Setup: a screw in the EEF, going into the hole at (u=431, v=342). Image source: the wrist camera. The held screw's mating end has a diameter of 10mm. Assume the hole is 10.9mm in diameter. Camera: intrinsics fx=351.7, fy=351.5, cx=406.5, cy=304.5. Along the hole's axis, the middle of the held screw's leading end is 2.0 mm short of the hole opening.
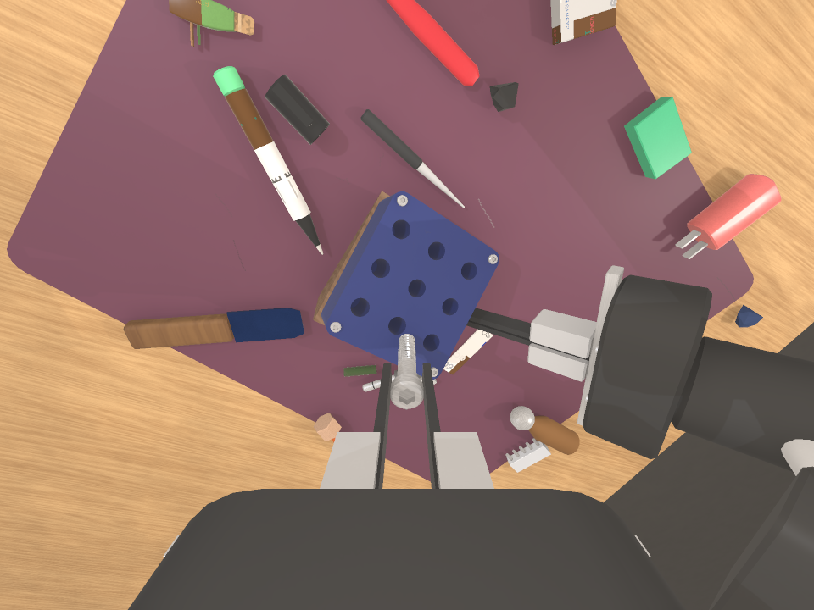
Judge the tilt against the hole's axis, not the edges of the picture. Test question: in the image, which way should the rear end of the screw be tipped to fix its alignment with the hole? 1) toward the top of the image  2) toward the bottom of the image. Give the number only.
1
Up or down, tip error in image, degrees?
Up 13°
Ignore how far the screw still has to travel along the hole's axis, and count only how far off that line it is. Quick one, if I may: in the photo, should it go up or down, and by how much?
Down, 3.2 mm
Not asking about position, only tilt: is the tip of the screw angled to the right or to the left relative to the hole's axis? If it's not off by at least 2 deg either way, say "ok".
Right
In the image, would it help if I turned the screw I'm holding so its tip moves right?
No
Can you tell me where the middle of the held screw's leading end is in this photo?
(406, 340)
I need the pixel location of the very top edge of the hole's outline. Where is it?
(431, 334)
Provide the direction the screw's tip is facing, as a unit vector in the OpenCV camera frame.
[0.00, -0.38, 0.92]
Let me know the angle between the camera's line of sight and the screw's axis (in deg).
28
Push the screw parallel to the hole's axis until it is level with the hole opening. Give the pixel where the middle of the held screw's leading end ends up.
(405, 339)
